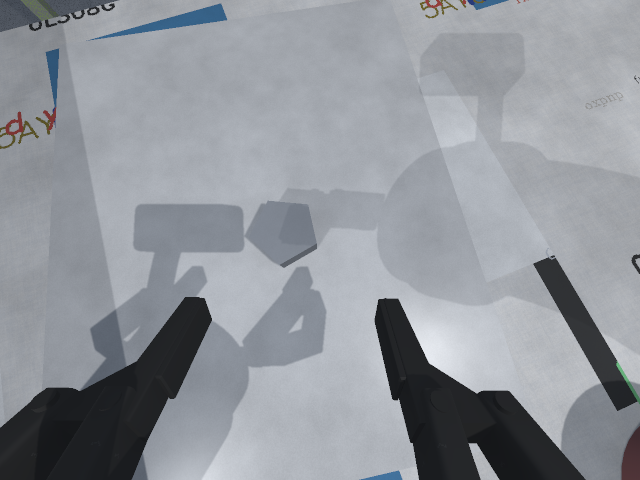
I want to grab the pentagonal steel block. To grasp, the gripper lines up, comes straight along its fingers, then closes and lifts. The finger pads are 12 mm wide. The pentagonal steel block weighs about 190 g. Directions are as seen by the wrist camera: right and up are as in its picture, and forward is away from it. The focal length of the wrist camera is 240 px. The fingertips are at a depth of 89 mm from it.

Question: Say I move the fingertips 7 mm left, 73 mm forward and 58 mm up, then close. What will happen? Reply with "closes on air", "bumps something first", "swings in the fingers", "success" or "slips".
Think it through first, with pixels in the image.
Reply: Open fingertips: (248, 192) and (340, 192)
Their height above the table: 17 mm
Way in: clear.
The fingers overlap it by 8 mm from their tips.
They meet a corner or a slope.
That's too steep for friction to hold.
Answer: slips
